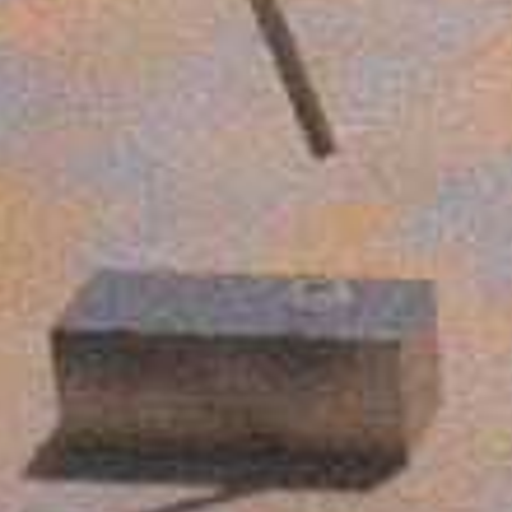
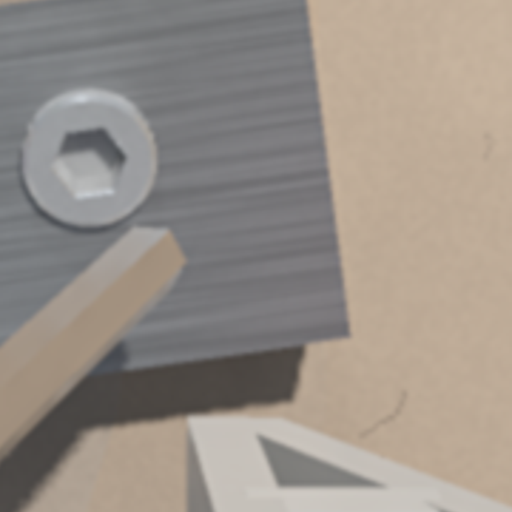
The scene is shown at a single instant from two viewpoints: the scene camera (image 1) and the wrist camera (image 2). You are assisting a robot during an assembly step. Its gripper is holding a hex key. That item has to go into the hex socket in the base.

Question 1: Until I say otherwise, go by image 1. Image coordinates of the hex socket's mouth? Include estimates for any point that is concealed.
(318, 287)

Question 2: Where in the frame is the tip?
(326, 155)

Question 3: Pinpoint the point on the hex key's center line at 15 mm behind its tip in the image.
(289, 66)

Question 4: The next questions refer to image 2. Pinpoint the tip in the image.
(153, 257)

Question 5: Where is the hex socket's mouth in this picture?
(89, 162)

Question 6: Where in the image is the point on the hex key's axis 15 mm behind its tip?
(77, 328)

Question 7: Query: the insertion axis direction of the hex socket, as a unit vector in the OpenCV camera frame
[0.00, -0.23, 0.97]

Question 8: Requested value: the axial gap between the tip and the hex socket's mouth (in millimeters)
22.5

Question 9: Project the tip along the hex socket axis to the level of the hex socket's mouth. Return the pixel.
(141, 178)

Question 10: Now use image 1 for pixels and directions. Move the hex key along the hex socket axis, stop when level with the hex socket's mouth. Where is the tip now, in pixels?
(337, 291)

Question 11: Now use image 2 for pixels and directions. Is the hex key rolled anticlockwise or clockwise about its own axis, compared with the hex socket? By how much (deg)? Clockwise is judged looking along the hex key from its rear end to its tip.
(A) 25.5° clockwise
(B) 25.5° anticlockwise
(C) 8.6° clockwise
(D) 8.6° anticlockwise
C

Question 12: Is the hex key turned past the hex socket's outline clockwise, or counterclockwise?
clockwise

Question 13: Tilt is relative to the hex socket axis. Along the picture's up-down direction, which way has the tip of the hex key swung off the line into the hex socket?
Upward

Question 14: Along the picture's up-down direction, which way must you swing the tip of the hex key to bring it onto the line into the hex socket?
Downward

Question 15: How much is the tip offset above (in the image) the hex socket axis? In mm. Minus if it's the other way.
-1.2

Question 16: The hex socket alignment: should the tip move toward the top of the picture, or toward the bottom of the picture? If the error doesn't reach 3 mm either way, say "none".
none
